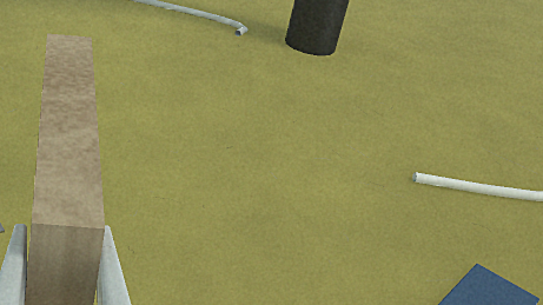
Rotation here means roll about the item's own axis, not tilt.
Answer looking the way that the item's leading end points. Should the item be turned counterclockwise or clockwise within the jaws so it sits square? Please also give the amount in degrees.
4° counterclockwise

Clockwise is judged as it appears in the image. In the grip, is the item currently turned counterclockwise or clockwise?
clockwise

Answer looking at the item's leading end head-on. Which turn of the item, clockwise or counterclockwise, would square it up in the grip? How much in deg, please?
4° clockwise

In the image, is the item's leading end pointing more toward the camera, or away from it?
away
